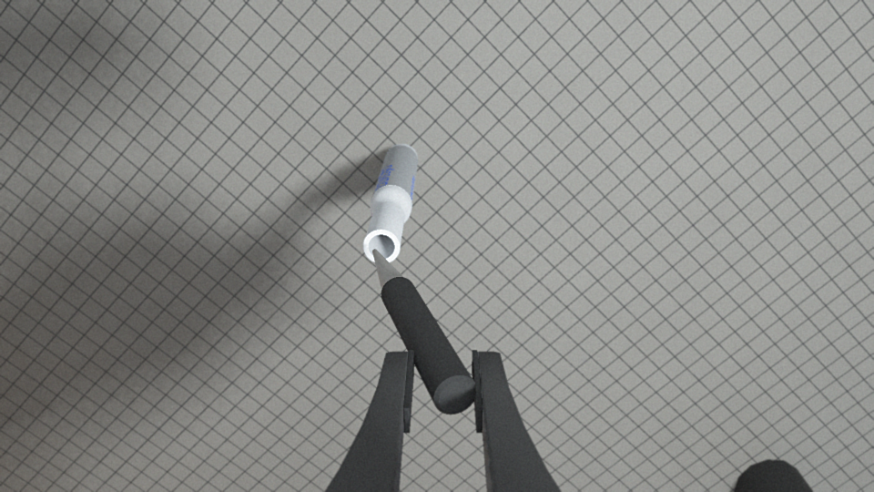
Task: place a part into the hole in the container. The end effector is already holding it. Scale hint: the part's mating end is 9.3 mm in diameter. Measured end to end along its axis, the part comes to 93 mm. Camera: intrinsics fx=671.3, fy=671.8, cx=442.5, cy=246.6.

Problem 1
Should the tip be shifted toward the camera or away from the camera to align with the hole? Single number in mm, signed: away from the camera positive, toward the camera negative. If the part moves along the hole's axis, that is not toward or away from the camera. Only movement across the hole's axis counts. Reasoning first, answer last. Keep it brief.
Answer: Tip at (374, 251), hole at (381, 246)
Gap along the axis ≈ 13.8 mm
Pushed straight in, it lands at (378, 237)
Its miss has a component of 8.1 px toward the camera
Scale that way ≈ 2.46 px/mm
Offset = 8.1 / 2.46 = 3.3 mm
=> 3.3

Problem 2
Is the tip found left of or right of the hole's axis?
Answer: left
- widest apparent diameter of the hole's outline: 27 px
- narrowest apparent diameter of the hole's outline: 25 px
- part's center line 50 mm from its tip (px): (410, 315)
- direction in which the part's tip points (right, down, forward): [-0.30, -0.37, 0.88]
